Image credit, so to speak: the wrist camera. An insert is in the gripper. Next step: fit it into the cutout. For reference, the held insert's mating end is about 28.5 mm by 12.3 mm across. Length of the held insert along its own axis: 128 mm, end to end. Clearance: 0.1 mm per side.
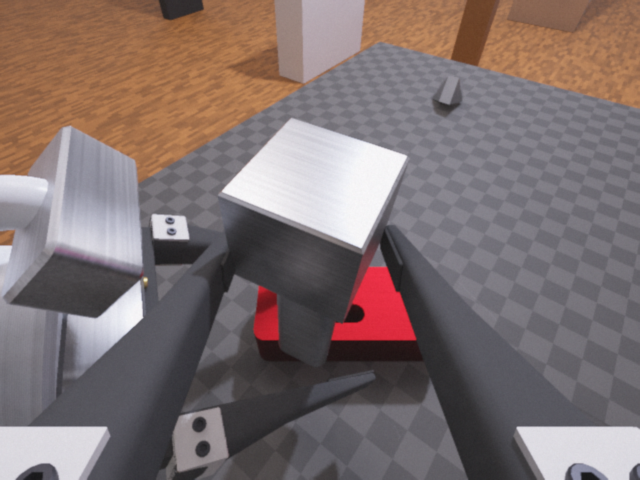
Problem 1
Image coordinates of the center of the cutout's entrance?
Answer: (340, 313)

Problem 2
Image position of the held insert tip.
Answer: (302, 349)

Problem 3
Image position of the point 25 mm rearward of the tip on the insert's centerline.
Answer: (304, 330)

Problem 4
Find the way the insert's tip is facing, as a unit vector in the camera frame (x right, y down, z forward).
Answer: [-0.06, 0.62, 0.78]

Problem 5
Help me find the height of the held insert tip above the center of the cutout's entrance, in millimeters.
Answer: 7.1

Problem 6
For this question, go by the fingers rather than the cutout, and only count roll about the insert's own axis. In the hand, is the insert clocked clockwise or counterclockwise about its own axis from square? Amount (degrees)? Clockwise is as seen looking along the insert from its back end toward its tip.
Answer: 26° clockwise

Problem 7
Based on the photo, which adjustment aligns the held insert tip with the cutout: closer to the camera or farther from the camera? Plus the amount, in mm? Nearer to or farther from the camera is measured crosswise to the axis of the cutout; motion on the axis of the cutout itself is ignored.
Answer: 28.0 mm farther

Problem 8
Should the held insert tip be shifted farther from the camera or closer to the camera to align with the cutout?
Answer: Farther

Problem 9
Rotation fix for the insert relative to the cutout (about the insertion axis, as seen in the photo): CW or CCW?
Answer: CCW

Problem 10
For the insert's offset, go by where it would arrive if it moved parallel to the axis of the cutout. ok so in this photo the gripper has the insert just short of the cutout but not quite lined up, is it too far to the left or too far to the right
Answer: too far to the left

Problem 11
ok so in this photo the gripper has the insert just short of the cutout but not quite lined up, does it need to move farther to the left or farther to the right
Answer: farther to the right
